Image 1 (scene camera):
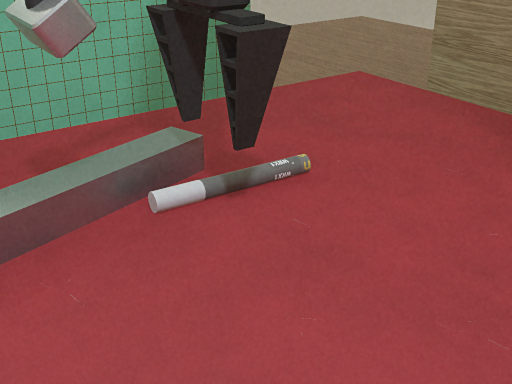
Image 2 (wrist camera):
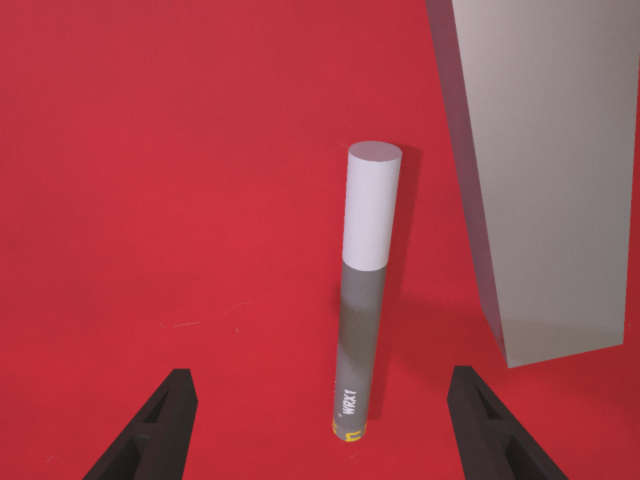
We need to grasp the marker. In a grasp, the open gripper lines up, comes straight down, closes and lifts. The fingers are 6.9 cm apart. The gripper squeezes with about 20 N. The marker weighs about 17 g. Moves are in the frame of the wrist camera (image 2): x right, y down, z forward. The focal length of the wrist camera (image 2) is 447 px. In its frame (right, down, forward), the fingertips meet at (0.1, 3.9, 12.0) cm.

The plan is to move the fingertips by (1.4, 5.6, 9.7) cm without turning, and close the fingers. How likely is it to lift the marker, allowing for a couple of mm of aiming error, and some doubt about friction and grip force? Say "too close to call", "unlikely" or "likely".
too close to call

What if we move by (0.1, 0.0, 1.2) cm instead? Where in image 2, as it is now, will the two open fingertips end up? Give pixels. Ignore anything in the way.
(208, 372) and (442, 370)

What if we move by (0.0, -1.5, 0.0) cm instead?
(196, 331) and (452, 328)

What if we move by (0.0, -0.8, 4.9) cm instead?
(230, 323) and (412, 321)

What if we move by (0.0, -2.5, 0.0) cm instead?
(194, 292) and (450, 289)

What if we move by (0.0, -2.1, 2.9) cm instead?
(218, 295) and (425, 293)

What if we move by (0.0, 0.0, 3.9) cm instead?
(224, 350) and (418, 348)
